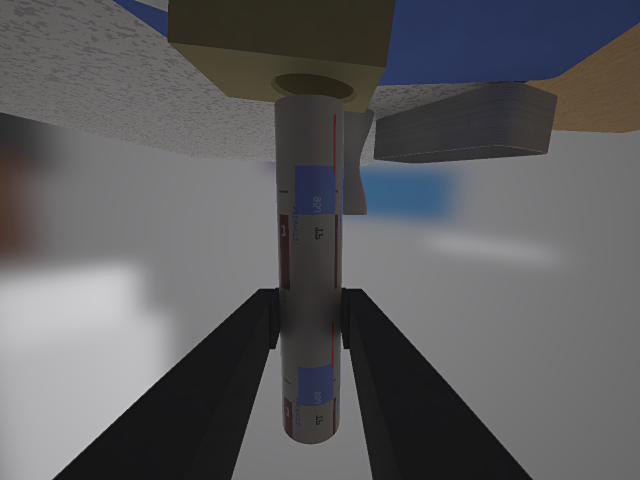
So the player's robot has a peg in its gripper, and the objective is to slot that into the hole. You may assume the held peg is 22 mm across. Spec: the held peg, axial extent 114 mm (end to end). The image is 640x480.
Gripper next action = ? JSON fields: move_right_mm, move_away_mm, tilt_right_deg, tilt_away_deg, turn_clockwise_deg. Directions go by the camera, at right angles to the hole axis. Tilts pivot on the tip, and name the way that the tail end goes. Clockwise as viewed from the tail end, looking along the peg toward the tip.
{"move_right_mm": 1.0, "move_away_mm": 12.1, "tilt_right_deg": -7, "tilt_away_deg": 1, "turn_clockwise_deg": 0}
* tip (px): (309, 105)
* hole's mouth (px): (314, 91)
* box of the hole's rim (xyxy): [274, 75, 353, 103]
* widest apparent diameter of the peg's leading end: 70 px
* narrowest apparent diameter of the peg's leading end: 20 px
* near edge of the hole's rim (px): (315, 76)
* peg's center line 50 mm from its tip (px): (310, 259)
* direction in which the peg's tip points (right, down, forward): [0.00, -0.98, -0.17]
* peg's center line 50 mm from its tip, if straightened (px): (293, 258)
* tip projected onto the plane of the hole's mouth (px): (312, 78)
